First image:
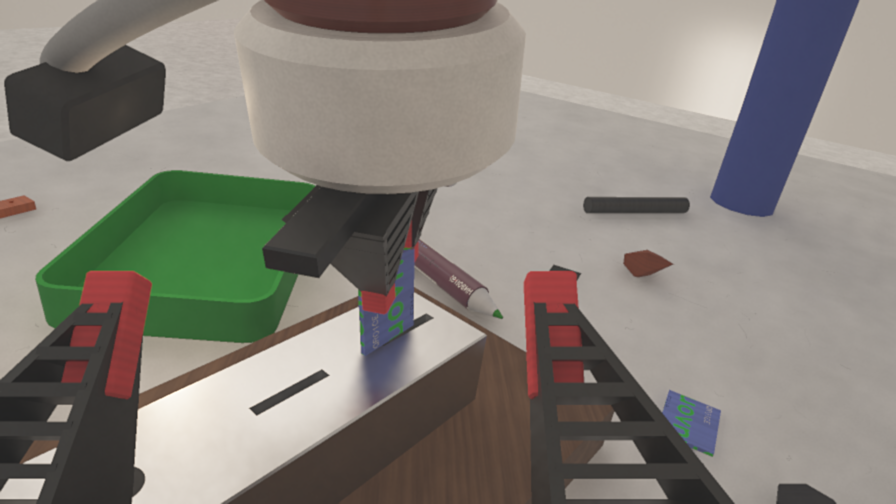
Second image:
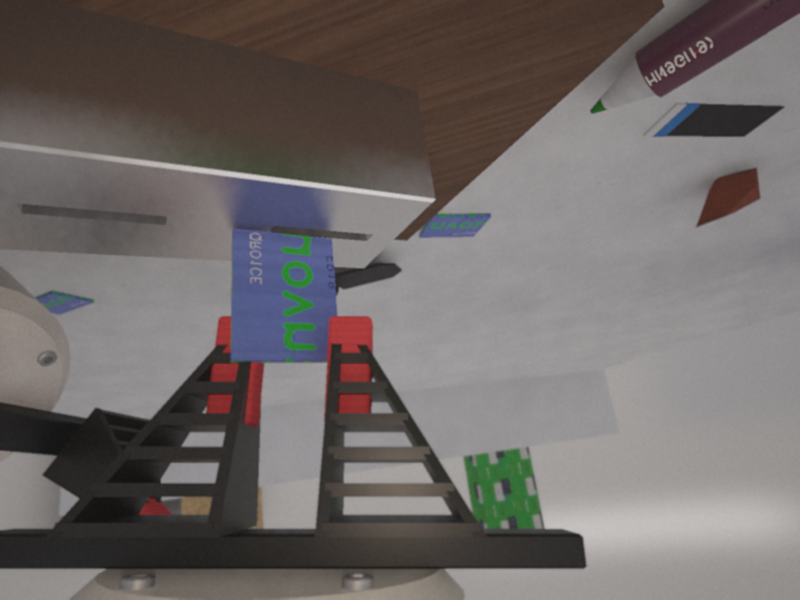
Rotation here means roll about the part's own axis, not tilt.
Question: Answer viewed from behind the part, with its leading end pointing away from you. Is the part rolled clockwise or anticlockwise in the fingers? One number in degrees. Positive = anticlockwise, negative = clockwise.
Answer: -24.3

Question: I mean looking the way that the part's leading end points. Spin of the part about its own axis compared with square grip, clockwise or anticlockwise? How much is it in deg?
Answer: clockwise, 24.3°

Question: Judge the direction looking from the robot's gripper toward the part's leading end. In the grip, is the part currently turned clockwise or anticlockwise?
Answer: clockwise

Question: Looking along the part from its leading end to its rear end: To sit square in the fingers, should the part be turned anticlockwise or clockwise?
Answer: clockwise
